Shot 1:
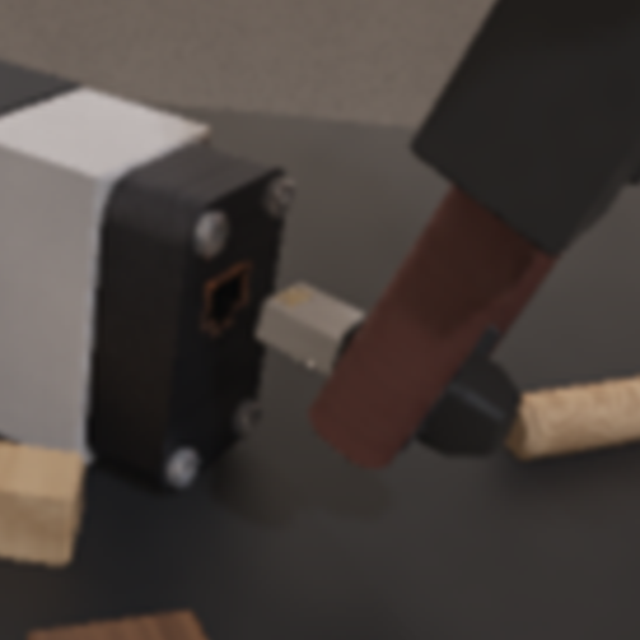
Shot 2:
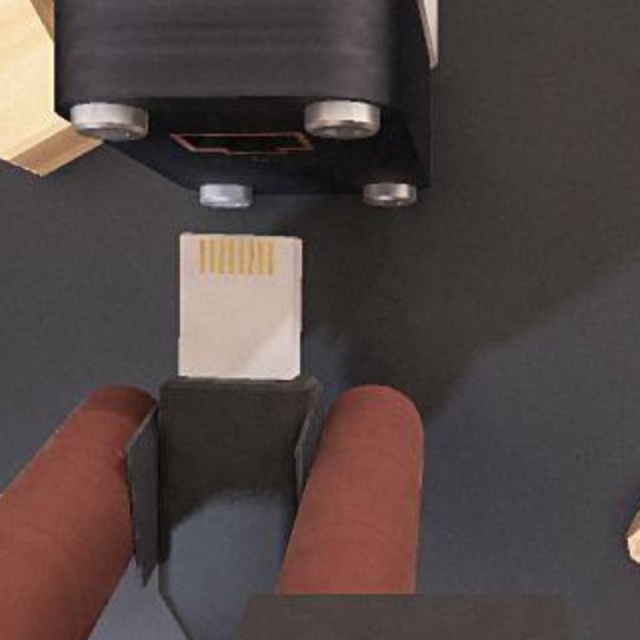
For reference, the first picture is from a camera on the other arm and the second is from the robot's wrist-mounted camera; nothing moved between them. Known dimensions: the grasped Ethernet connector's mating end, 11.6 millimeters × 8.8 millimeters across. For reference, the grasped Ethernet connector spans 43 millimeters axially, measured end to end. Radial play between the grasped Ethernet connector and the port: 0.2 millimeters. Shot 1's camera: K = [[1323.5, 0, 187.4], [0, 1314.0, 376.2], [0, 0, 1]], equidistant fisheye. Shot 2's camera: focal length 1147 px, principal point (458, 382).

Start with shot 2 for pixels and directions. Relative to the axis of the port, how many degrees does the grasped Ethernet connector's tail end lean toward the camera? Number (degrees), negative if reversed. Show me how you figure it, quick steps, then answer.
If it were straight, the grasped Ethernet connector would be seen about 83° from end-on
It's seen about 89° from end-on
Its tail end leans 89 - 83 = 6° away from the camera, so its leading end points toward the camera
=> -6

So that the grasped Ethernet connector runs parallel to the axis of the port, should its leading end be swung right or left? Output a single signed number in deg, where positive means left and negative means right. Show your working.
Leading end at (242, 235)
30 mm back along its center line: (239, 515)
If it were straight, that would be at (243, 520)
The difference has a component of 4.3 px left
At about 9.53 px/mm, that's 4.3 / 9.53 = 0.5 mm
Its tail end leans asin(0.5 / 30) = 1° that way, so its leading end points right
=> +1
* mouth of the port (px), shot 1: (226, 294)
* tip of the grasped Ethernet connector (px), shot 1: (278, 308)
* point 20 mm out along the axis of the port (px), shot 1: (329, 334)
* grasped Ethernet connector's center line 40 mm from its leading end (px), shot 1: (488, 417)
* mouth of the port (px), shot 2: (244, 142)
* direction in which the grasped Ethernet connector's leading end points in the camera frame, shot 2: [0.03, -0.99, -0.10]
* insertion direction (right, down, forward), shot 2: [0.00, -1.00, -0.01]
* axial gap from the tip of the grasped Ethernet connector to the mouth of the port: 10.0 mm
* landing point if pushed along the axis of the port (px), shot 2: (242, 140)
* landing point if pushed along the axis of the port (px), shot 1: (227, 289)

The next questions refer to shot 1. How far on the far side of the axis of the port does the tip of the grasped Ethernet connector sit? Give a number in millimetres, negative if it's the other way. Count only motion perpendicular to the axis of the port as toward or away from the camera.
-0.5
